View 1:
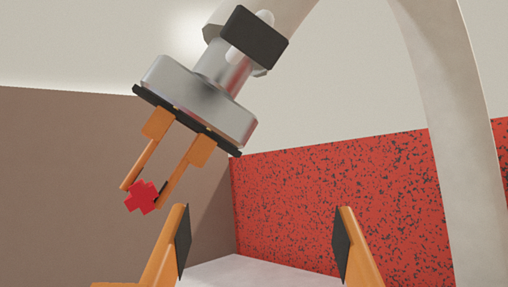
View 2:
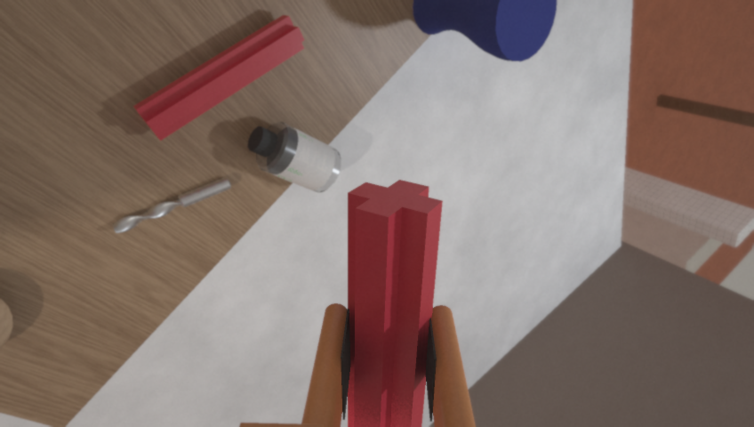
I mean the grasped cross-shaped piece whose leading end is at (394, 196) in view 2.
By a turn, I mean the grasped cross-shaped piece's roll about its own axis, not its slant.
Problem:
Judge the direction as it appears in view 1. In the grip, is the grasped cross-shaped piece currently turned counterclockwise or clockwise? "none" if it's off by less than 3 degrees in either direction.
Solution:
Clockwise

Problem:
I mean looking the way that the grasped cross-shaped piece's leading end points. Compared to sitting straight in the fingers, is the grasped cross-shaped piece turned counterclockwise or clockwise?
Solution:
Counterclockwise

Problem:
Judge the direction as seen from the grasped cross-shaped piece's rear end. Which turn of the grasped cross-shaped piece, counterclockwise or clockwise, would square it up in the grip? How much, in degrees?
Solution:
29 degrees clockwise
